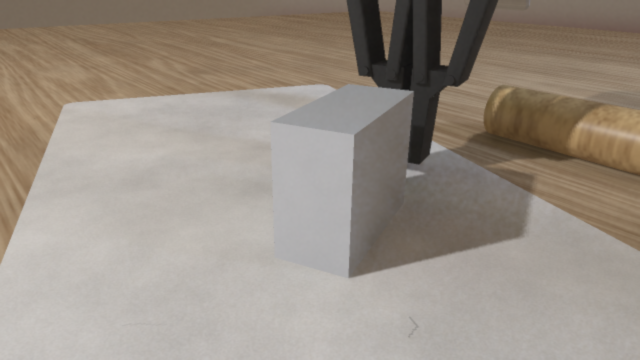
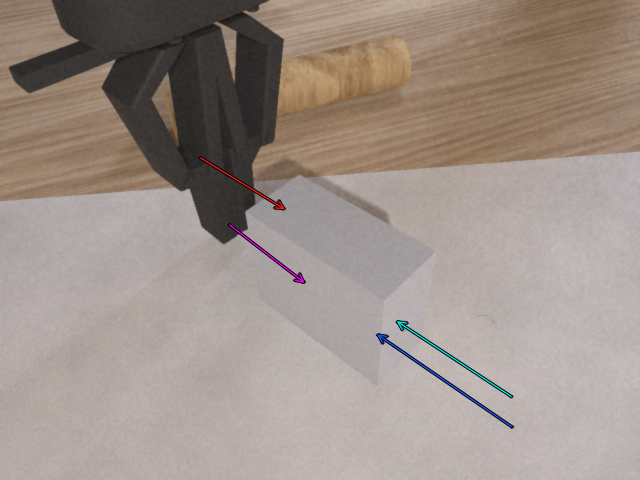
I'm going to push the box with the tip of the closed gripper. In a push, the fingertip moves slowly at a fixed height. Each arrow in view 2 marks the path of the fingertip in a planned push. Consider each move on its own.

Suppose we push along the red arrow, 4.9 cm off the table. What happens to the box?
It slides along with almost no turn.

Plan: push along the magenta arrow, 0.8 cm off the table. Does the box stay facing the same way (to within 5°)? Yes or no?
Yes

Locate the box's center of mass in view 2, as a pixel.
(337, 278)
